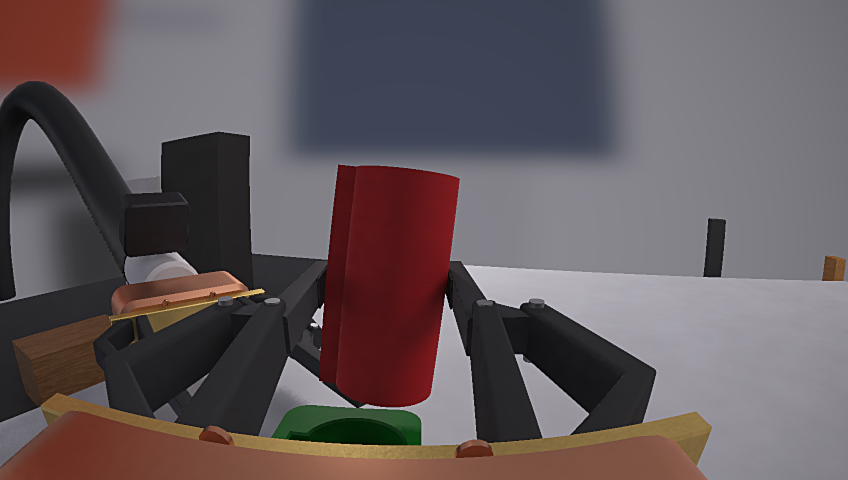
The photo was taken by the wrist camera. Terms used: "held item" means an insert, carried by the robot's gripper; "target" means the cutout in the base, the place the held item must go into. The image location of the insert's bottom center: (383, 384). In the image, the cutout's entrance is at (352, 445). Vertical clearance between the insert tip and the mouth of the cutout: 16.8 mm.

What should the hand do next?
Tilt the insert's top 7° left, pivoting on its bottom. Shift the insert 1.35 cm left and 2.04 cm towards the camera. Then push it straight in.
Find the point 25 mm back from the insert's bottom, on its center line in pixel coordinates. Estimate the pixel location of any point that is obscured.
(389, 328)
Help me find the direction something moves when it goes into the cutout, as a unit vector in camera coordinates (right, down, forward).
[0.00, 0.99, 0.12]
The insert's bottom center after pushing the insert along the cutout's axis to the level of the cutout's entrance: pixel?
(384, 417)
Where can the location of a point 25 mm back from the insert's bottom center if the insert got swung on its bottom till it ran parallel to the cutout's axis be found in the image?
(382, 329)
